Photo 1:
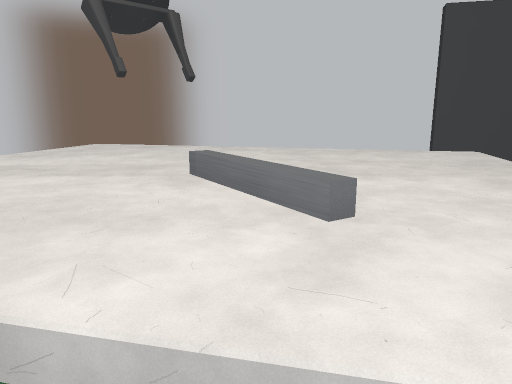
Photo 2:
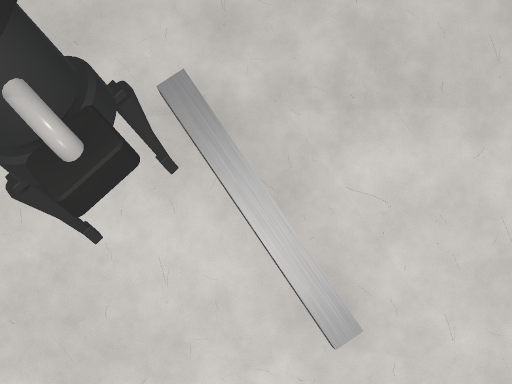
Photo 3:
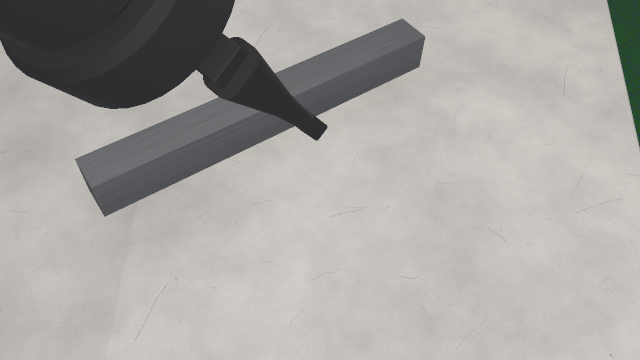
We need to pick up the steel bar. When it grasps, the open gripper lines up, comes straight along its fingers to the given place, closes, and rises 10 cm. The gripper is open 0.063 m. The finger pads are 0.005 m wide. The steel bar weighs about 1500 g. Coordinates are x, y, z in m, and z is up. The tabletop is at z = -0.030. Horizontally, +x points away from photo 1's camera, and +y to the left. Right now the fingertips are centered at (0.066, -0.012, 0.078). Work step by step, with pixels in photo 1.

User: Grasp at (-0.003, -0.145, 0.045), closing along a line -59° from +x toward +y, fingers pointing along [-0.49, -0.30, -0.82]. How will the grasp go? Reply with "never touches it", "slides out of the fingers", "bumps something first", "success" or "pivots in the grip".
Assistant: Open fingertips: (277, 112) and (340, 112)
Their height above the table: 0.075 m
Way in: clear.
Between the pads: nothing. They close 0.055 m short of it.
Answer: never touches it
